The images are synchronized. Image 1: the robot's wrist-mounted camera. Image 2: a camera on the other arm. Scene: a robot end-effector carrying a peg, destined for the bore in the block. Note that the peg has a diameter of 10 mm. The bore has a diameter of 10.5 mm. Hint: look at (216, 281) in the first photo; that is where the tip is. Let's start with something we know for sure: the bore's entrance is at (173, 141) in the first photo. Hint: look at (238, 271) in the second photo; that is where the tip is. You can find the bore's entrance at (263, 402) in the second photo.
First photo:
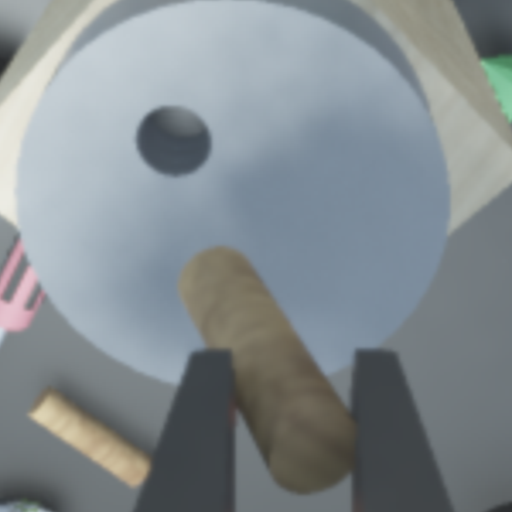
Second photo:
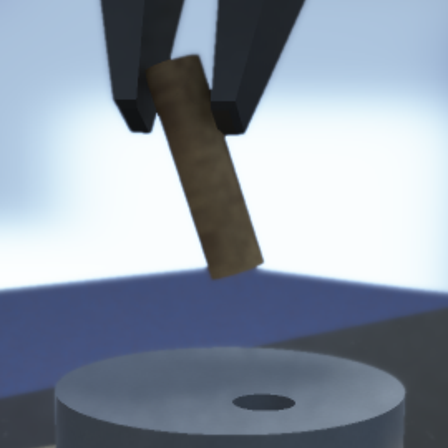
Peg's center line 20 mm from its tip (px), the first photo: (264, 363)
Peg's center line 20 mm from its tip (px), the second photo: (203, 161)
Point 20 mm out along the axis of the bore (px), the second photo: (265, 283)
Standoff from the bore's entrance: 20.6 mm
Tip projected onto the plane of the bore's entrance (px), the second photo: (237, 385)
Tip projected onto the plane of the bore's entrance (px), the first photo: (223, 208)
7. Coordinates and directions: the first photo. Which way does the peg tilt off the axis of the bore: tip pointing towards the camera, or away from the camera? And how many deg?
5 degrees away
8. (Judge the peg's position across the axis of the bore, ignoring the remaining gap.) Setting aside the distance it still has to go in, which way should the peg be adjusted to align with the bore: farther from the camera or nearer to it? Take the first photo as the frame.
Nearer
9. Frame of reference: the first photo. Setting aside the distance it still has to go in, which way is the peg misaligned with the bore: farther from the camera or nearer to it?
Farther
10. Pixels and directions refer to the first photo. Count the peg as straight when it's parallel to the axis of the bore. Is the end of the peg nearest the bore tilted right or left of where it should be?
left
